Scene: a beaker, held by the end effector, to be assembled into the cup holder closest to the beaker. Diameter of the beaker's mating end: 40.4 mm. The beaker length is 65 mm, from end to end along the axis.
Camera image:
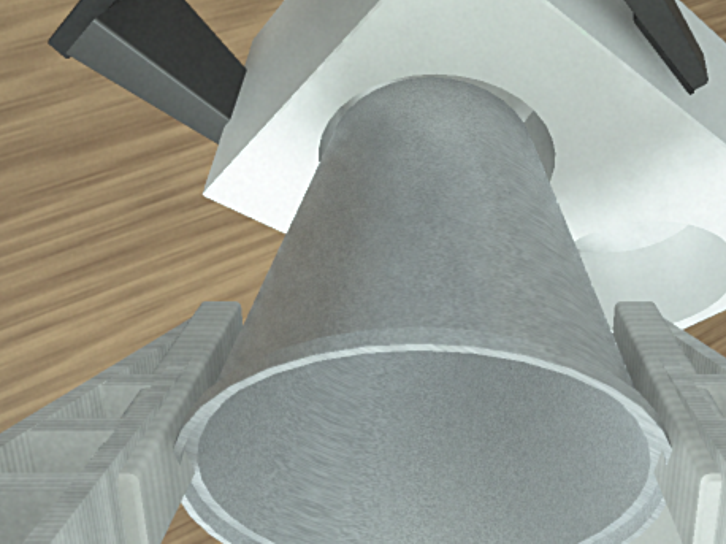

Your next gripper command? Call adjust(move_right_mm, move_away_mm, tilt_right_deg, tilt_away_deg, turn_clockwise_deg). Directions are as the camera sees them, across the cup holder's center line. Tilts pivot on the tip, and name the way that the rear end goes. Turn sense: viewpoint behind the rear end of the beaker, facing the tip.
adjust(1.1, 3.3, 0, 8, 0)
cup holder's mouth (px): (436, 165)
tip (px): (431, 165)
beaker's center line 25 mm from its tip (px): (429, 258)
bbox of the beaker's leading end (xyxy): [328, 77, 533, 238]
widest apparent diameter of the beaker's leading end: 205 px
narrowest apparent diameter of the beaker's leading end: 160 px
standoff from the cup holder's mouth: 3.0 mm
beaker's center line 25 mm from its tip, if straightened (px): (428, 271)
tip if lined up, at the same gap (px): (436, 176)
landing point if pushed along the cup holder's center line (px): (431, 154)
